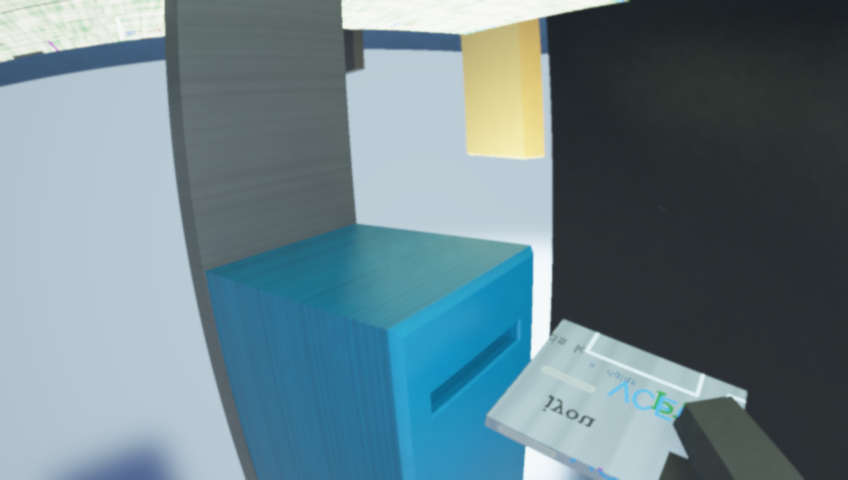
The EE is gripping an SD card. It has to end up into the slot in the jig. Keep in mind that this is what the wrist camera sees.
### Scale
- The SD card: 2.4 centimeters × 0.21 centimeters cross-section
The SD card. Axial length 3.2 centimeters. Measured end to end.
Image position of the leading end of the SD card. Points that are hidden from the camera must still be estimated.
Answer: (528, 366)
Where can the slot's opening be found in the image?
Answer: (482, 363)
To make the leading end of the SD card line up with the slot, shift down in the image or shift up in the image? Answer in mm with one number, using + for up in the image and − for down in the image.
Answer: -1
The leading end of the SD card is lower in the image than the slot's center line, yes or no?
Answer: no
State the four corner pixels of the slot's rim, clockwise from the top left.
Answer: (432, 394), (519, 321), (519, 339), (433, 416)
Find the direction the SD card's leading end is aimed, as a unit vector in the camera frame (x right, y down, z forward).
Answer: [-0.80, -0.30, 0.52]
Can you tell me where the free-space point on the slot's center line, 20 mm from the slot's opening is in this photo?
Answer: (613, 395)
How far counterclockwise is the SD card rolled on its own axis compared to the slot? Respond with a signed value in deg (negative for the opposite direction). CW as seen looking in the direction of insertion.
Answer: 9
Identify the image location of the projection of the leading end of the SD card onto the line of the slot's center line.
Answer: (523, 374)
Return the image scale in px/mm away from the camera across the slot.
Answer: 2.9
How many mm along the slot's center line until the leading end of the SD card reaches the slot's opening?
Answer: 7 mm
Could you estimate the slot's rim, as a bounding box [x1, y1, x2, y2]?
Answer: [432, 321, 519, 416]
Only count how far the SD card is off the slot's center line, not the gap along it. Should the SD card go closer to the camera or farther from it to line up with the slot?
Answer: Closer
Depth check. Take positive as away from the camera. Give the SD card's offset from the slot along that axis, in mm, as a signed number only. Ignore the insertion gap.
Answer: +1
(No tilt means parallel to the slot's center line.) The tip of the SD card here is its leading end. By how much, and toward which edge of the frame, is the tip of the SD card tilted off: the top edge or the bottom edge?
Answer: 10° toward the top edge
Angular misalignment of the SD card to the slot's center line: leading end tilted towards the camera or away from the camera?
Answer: towards
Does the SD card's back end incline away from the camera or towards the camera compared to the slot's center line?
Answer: away
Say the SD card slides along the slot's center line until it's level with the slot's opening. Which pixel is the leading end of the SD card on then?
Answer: (487, 356)
